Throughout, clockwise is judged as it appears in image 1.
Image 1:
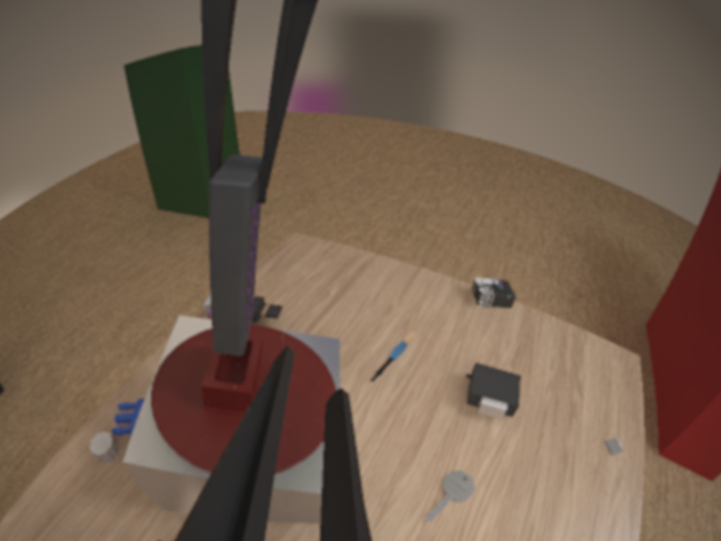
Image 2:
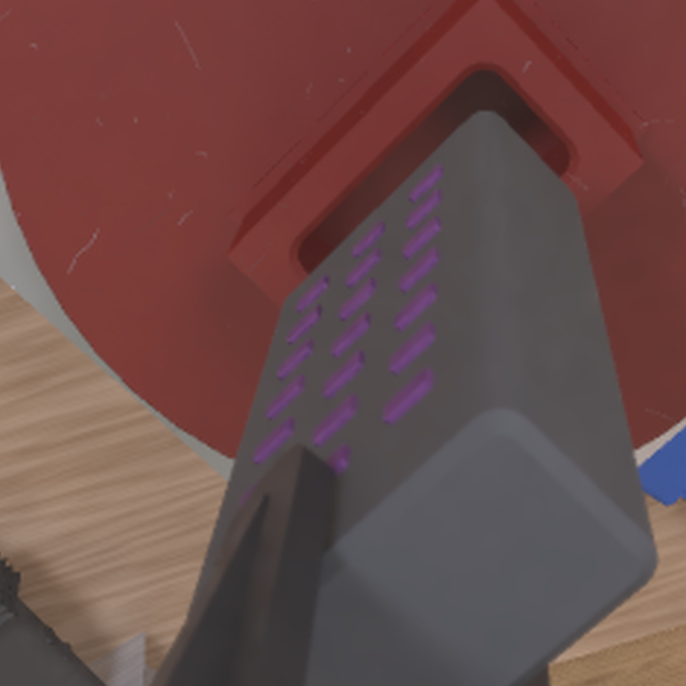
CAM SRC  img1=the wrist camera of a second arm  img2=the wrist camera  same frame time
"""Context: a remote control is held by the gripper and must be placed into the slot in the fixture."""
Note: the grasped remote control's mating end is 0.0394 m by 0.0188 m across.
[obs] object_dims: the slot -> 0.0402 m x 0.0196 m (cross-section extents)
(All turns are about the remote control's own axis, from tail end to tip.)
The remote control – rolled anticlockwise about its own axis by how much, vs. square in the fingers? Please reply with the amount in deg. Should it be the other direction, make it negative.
-5
